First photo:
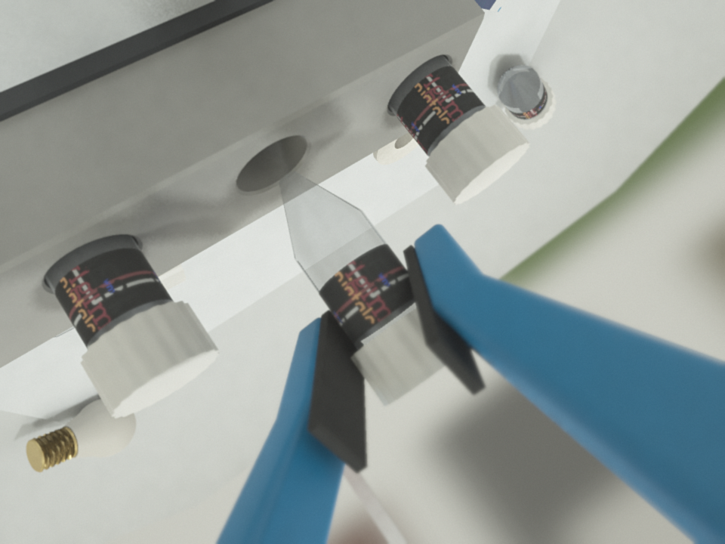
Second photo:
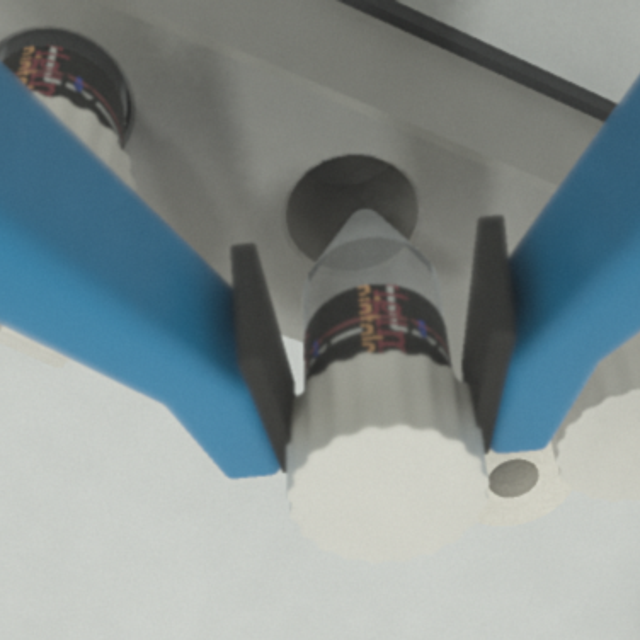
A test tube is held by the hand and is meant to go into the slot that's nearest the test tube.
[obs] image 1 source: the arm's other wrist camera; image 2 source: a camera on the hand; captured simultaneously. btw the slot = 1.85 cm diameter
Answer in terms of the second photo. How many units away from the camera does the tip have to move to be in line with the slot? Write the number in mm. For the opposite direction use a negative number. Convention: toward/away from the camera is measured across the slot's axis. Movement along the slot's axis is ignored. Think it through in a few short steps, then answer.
The second photo: tip at (364, 223), slot at (352, 218)
The first photo: tip at (287, 178), slot at (274, 166)
Let g be the gap along the axis, d the offset away from the second photo's camera, and s the offset to the right in the second photo
s ≈ 1.7 mm
In the second photo it looks 0.8 mm out along the axis: 0.57 g + 0.82 d - 0.01 s = 0.8
In the first photo it looks 3.6 mm out along the axis: 0.91 g + 0.4 d - 0.11 s = 3.6
Solving: g = 5.4 mm, d = -2.7 mm
So: 2.7
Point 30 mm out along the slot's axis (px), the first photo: (352, 274)
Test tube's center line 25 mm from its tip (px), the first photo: (354, 271)
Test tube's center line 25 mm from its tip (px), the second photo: (375, 344)
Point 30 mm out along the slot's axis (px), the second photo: (363, 362)
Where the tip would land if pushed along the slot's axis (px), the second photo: (362, 200)
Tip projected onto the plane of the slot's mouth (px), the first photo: (274, 159)
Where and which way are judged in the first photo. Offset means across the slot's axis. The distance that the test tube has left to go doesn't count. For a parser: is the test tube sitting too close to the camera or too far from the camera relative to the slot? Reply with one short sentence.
It is too close to the camera.
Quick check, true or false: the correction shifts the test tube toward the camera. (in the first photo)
False
